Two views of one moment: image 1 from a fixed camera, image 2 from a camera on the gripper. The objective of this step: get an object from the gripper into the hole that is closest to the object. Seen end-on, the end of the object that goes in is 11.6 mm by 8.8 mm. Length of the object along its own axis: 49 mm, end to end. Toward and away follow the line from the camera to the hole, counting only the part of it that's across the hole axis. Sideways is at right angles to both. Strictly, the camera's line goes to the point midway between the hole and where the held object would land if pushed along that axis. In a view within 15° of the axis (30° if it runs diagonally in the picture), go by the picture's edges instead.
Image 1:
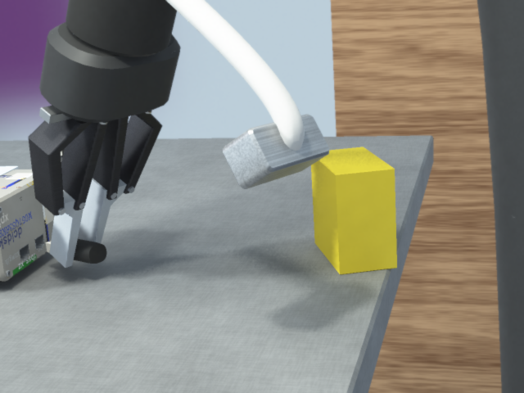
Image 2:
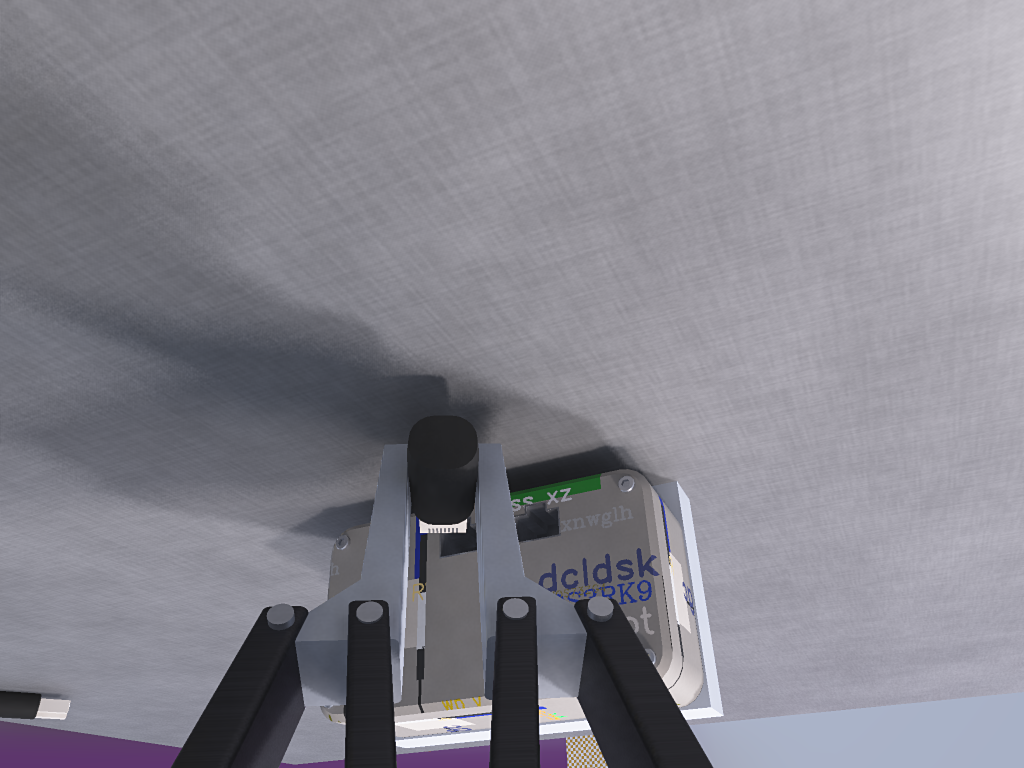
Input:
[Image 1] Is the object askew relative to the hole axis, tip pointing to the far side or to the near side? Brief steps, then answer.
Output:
If it were straight, the object would be seen about 64° from end-on
It's seen about 36° from end-on
Its back end leans 64 - 36 = 28° to the near side, so its tip points to the far side
Answer: far side
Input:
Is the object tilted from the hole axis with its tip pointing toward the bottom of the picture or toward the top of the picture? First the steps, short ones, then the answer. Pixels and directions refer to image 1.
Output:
Tip at (53, 245)
30 mm back along its center line: (80, 250)
If it were straight, that would be at (94, 245)
The difference has a component of 4.7 px toward the bottom of the picture
At about 1.51 px/mm, that's 4.7 / 1.51 = 3.1 mm
Its back end leans asin(3.1 / 30) = 6° that way, so its tip points toward the top of the picture
Answer: up
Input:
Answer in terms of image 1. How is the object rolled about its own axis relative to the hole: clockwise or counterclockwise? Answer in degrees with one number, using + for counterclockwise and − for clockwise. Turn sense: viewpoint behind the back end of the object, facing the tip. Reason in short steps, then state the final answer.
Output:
Across its tip, its midline runs from (52, 238) to (54, 251)
Matched to the hole, that would run from (52, 238) to (54, 251)
So it's rolled about 0°
Answer: 0
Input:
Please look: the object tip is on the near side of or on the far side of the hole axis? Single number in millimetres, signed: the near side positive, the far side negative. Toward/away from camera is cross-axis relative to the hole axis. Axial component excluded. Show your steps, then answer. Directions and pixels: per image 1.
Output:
Image 1: tip at (53, 245), hole at (39, 241)
Image 2: tip at (443, 520), hole at (460, 540)
Let g be the gap along the axis, d the offset away from image 1's camera, and s the offset downward in image 1
s ≈ 2.0 mm
In image 1 it looks 9.0 mm out along the axis: 0.89 g + 0.46 d = 9.0
In image 2 it looks 6.6 mm out along the axis: 0.55 g + 0.78 d + 0.29 s = 6.6
Solving: g = 9.6 mm, d = 0.9 mm
Answer: -0.9
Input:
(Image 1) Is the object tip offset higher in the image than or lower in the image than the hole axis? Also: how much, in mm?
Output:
lower, 2.0 mm
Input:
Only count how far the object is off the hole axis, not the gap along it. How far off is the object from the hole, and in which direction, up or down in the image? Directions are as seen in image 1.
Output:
2.0 mm down
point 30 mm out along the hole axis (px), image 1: (80, 242)
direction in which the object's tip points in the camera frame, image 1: [-0.74, -0.08, 0.67]
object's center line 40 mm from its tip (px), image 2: (443, 458)
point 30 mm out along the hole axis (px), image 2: (402, 500)
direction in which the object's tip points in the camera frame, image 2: [-0.07, 0.48, 0.87]
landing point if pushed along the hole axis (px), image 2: (460, 532)
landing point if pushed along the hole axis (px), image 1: (40, 244)
